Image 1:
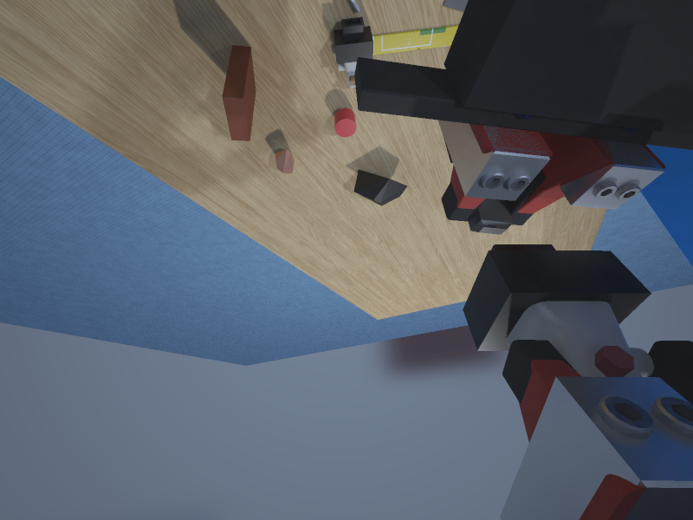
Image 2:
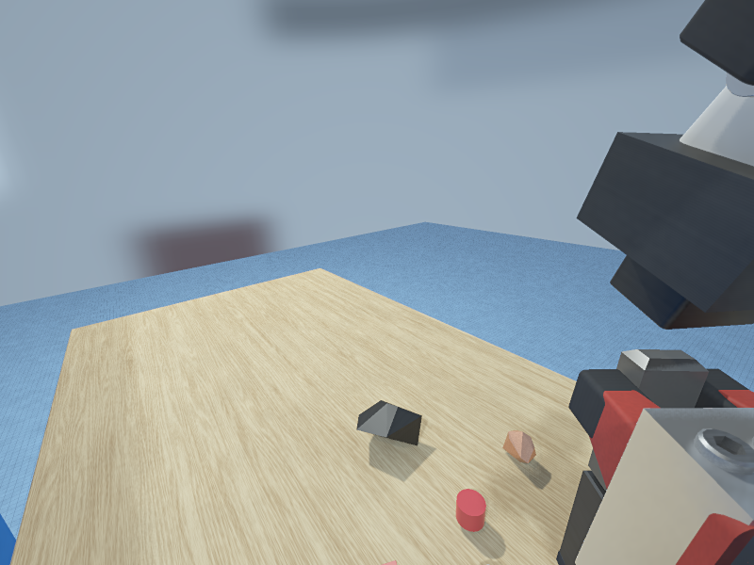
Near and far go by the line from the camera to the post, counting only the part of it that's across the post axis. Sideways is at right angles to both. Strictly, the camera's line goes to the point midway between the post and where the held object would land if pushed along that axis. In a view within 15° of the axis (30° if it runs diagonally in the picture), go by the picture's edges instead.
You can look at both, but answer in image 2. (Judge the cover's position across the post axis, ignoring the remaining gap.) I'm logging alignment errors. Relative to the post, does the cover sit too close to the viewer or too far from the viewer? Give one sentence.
It sits too close to the viewer.
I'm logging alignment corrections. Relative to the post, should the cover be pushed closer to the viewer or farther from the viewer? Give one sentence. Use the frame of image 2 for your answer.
It should be pushed farther from the viewer.
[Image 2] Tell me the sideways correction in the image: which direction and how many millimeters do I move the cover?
Right, 1 mm
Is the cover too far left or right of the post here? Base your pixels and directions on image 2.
left
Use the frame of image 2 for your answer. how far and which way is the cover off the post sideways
1 mm left
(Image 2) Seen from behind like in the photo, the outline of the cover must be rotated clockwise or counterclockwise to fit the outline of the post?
clockwise
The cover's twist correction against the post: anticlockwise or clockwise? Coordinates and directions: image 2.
The twist correction is clockwise.
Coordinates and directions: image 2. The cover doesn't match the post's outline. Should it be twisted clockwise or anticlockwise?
clockwise
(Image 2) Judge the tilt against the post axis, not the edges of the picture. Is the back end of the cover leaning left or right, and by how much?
Right, 15°
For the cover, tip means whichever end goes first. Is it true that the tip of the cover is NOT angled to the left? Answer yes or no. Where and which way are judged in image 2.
no
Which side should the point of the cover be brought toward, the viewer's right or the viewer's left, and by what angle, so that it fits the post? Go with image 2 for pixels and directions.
The viewer's right, 15°
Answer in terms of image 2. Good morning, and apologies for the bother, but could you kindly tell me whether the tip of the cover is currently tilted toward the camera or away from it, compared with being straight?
Away
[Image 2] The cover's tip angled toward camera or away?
away
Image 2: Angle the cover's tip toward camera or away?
toward
